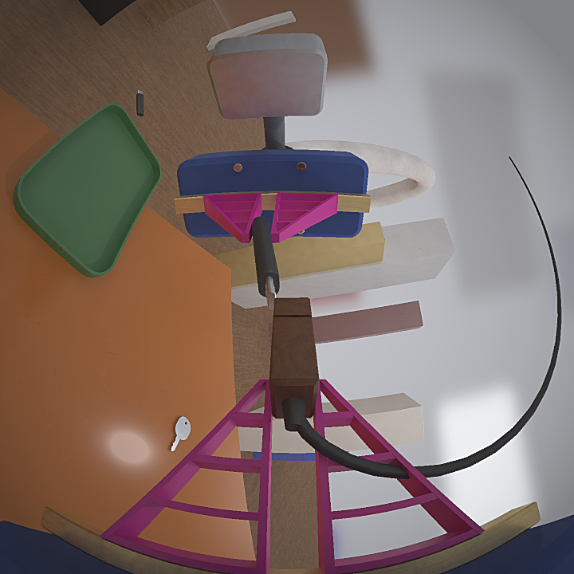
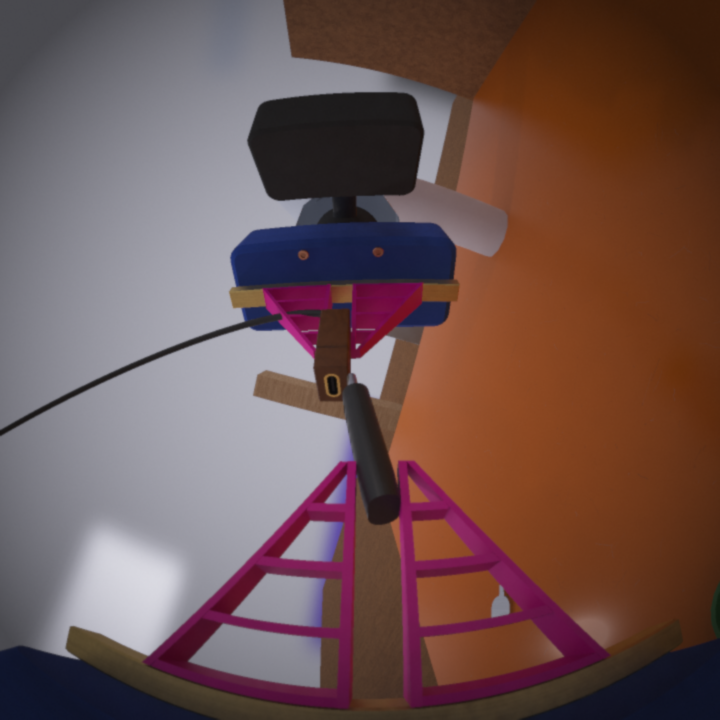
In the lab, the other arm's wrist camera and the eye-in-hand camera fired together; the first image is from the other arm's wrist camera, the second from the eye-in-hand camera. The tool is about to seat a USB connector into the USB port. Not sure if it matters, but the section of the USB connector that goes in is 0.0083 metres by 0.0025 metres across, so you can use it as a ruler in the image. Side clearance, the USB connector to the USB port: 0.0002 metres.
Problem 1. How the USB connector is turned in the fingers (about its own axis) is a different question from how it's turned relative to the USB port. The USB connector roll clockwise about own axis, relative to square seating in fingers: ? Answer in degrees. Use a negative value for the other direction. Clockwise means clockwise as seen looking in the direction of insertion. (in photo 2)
-1

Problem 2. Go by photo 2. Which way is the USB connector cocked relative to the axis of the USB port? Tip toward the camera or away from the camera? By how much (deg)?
14° away

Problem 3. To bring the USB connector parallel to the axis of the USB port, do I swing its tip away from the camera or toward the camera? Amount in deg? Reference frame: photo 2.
14° toward

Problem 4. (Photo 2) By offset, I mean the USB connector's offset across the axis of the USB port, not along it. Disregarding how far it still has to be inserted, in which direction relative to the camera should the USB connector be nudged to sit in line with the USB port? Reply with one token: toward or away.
away

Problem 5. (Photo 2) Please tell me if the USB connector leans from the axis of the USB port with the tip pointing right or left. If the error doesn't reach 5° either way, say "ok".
left

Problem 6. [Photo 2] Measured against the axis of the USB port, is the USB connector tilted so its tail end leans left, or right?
right
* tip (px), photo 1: (271, 301)
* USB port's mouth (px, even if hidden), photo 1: (291, 318)
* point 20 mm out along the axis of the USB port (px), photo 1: (291, 283)
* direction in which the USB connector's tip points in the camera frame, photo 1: [0.16, 0.70, -0.69]
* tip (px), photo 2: (352, 384)
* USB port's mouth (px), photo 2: (332, 385)
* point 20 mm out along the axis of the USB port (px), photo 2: (328, 443)
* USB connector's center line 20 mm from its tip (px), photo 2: (364, 433)
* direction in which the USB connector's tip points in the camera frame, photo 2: [-0.16, -0.51, 0.85]
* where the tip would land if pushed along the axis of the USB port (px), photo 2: (352, 376)
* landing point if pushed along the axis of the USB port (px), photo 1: (271, 308)

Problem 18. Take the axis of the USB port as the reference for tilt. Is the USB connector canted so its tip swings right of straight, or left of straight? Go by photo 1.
Right
